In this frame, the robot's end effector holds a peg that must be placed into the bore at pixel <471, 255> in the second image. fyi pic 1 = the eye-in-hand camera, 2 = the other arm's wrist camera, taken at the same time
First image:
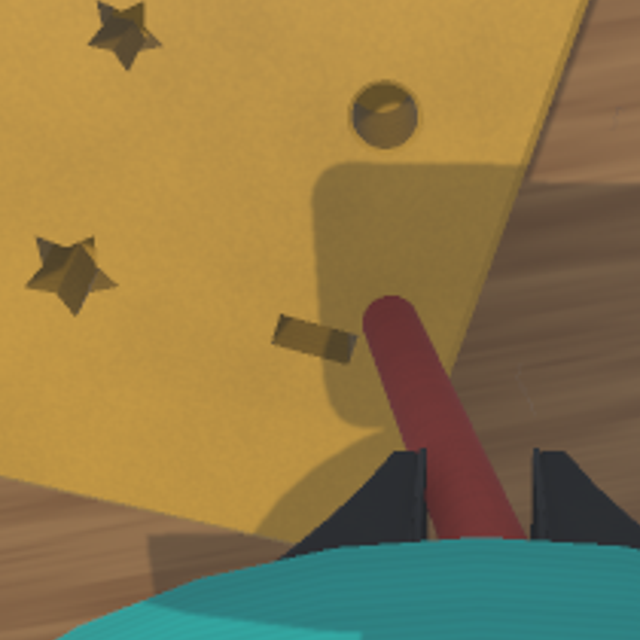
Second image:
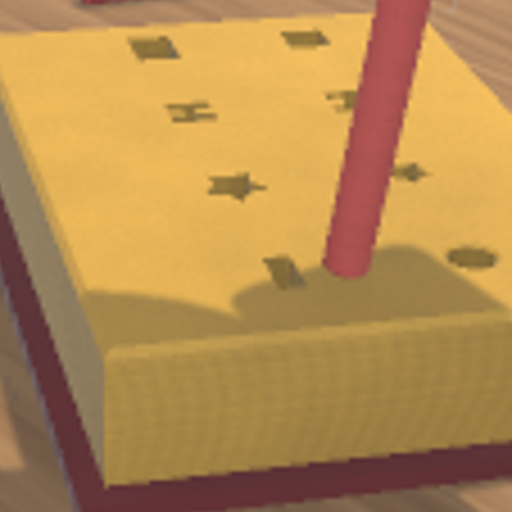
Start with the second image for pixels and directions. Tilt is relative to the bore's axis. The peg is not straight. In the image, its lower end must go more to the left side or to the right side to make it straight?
right
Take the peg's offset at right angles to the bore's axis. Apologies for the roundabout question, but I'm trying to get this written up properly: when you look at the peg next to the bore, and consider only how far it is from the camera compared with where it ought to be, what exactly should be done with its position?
Move it farther from the camera
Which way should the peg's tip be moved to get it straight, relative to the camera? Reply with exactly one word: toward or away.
toward
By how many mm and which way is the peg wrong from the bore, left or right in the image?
18 mm left
